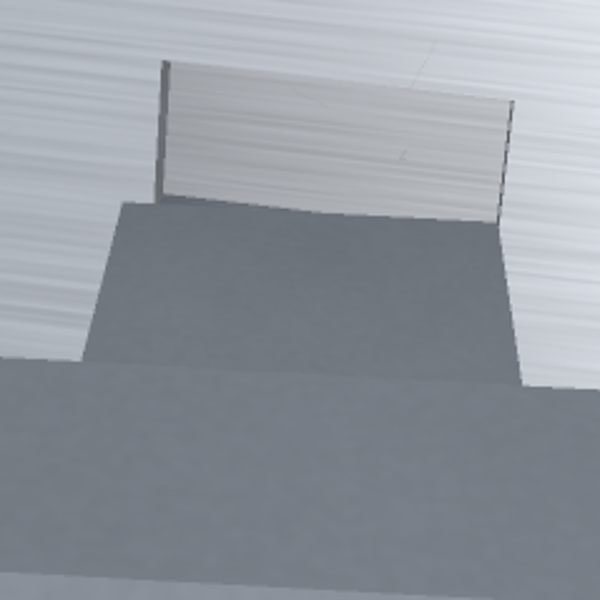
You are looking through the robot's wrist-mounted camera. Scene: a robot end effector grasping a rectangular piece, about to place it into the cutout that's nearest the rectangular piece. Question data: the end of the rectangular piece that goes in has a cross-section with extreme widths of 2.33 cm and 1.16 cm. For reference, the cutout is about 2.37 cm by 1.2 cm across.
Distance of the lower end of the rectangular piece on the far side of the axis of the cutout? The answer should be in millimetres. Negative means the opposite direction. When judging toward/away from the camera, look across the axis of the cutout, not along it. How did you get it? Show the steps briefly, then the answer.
Tip at x=306, y=286, cutout at x=329, y=161
Gap along the axis ≈ 9.8 mm
Pushed straight in, it lands at x=321, y=212
Its miss has a component of 51.5 px farther from the camera
Scale that way ≈ 13.17 px/mm
Offset = 51.5 / 13.17 = 3.9 mm
Answer: 3.9
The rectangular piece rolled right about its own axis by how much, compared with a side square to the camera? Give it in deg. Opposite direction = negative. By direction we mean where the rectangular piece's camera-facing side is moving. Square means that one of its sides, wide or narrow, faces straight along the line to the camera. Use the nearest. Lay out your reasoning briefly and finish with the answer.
Across its tip, its midline runs from x=137, y=277 to x=474, y=295
Square to the camera, that would run from x=137, y=277 to x=474, y=295
So it's rolled about 0°
Answer: 0
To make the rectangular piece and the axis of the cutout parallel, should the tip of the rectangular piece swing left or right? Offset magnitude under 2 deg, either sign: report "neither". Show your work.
Tip at x=306, y=286
20 mm back along its center line: x=295, y=486
If it were straight, that would be at x=264, y=483
The difference has a component of 30.7 px right
At about 19.0 px/mm, that's 30.7 / 19.0 = 1.6 mm
Its rear end leans asin(1.6 / 20) = 5° that way, so its tip points left
Answer: right
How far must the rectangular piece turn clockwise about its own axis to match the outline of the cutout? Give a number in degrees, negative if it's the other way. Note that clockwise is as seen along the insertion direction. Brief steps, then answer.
Across its tip, its midline runs from x=137, y=277 to x=474, y=295
Matched to the cutout, that would run from x=137, y=273 to x=474, y=299
So it's rolled about 2° counterclockwise
Answer: 2
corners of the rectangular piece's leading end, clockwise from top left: x=139, y=209, x=480, y=227, x=469, y=362, x=136, y=344
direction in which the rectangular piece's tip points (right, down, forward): [0.02, -0.29, 0.96]
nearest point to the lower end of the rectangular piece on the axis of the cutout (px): x=314, y=232
